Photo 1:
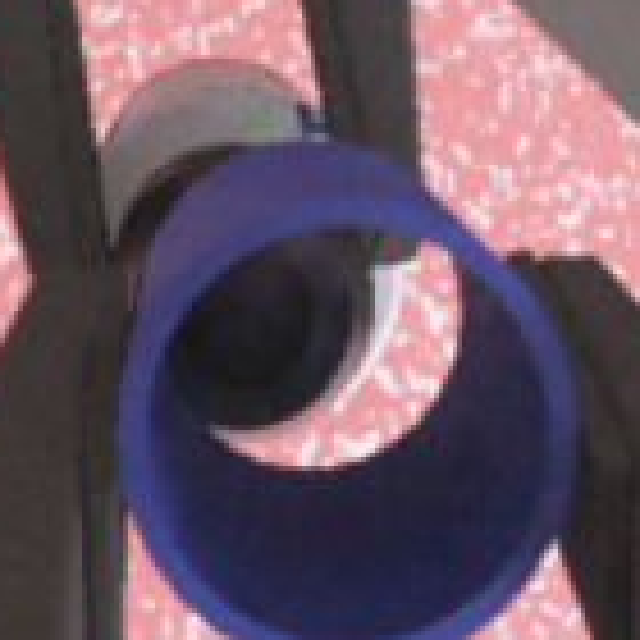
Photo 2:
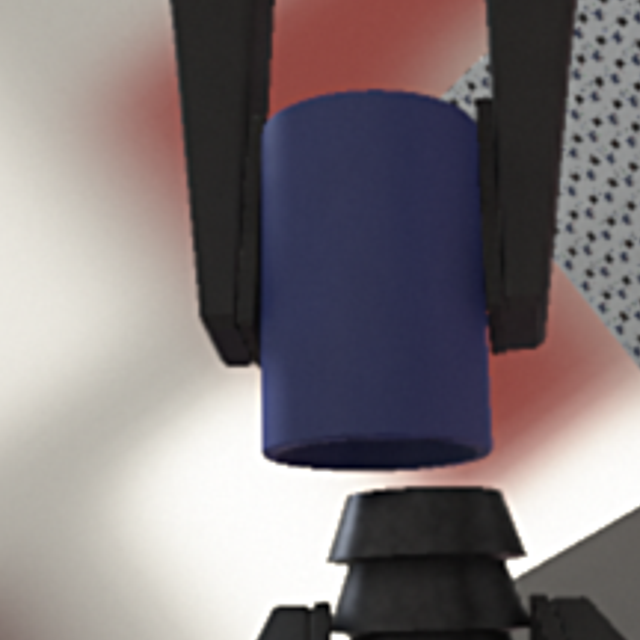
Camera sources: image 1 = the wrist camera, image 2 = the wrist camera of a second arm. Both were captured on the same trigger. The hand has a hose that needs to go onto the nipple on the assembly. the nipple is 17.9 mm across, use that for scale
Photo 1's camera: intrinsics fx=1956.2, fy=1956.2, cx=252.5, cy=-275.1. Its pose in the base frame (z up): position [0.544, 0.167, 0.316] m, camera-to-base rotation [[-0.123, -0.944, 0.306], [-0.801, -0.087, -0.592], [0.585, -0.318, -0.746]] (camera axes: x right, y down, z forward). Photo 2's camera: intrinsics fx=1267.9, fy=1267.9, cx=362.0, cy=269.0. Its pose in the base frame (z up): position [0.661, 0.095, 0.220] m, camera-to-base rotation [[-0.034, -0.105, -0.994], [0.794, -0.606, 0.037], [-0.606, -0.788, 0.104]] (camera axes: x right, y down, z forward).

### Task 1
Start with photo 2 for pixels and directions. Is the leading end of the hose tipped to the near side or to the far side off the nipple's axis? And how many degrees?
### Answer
1° to the near side
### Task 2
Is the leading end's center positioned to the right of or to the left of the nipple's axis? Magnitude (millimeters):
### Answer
4 mm left
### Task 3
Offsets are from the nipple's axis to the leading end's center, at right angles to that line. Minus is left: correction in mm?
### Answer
4 mm
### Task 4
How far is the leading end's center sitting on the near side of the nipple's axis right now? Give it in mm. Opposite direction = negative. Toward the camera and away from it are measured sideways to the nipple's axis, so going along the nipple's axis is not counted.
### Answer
0
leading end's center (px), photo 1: (309, 311)
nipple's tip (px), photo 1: (242, 316)
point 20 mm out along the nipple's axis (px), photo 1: (253, 378)
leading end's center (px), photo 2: (376, 456)
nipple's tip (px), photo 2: (423, 494)
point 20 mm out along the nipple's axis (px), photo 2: (414, 279)
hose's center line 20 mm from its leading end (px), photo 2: (372, 244)
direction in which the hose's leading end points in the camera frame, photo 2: [0.02, 0.96, -0.30]
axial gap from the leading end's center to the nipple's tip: 4 mm
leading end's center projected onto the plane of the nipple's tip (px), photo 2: (378, 495)
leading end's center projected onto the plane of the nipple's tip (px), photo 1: (305, 302)
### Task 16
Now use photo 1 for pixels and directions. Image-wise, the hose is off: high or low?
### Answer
High
